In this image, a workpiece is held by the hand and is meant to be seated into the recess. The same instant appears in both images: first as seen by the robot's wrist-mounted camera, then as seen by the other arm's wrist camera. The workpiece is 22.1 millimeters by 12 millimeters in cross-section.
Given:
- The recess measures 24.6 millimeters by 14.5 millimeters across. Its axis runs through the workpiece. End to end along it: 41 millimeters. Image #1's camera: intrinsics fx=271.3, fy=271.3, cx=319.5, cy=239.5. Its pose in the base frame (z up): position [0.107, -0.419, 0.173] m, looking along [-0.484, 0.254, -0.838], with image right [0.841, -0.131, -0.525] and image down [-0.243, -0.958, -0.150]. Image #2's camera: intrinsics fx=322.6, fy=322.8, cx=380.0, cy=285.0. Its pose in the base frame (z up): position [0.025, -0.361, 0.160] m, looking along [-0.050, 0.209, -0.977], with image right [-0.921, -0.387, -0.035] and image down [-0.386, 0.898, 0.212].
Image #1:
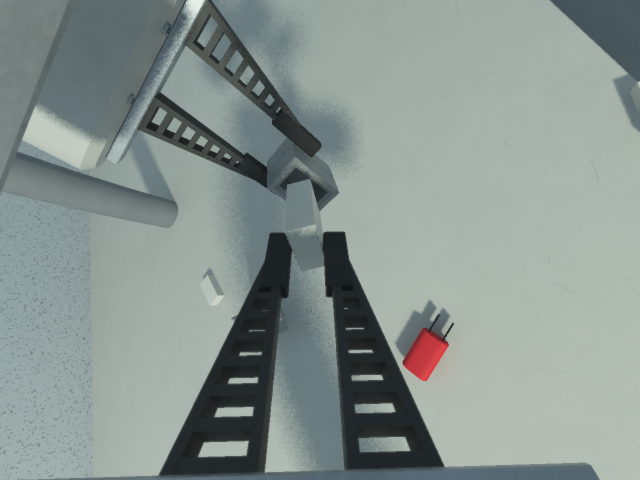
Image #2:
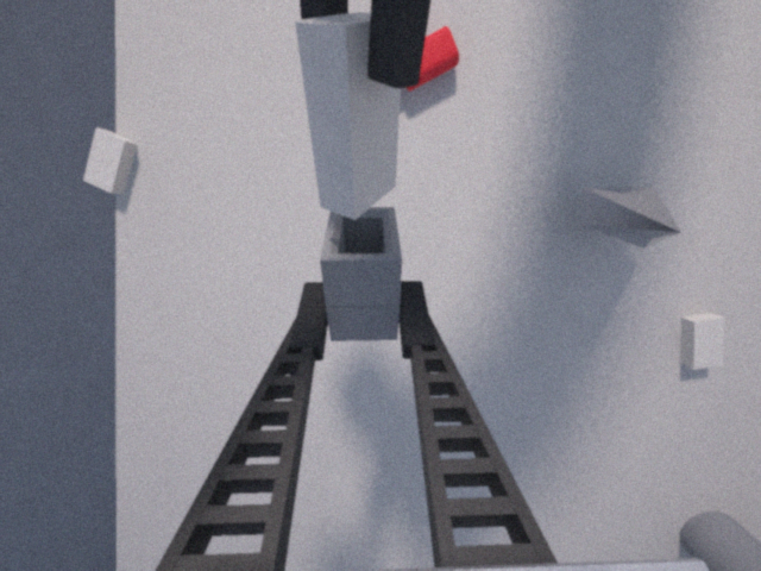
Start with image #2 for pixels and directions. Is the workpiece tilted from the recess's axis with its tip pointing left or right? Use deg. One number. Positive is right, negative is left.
0

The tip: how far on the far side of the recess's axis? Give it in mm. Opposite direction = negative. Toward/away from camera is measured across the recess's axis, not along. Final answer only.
-2.0

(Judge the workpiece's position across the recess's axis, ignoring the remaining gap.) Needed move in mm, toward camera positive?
-2.0 mm

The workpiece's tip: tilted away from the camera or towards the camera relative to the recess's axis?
Away

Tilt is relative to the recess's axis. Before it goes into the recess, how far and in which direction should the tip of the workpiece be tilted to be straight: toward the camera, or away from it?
6° toward the camera

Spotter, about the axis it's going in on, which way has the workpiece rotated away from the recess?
Clockwise

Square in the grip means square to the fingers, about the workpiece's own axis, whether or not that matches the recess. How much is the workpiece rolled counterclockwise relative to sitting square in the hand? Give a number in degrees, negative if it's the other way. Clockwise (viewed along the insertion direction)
13

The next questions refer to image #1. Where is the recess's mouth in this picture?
[304, 191]

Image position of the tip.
[304, 200]

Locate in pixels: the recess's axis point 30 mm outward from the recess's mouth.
[310, 223]

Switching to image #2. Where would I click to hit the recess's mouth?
[362, 229]

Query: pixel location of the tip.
[359, 197]

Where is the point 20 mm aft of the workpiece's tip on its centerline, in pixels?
[357, 125]

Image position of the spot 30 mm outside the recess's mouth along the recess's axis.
[358, 130]

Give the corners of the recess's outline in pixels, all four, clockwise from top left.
[342, 212], [383, 212], [385, 249], [336, 250]

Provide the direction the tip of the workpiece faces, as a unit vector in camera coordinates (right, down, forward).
[-0.01, 0.71, 0.70]

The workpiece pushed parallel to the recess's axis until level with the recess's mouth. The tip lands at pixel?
[361, 232]

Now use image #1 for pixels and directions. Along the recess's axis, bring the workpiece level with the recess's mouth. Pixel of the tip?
[302, 188]
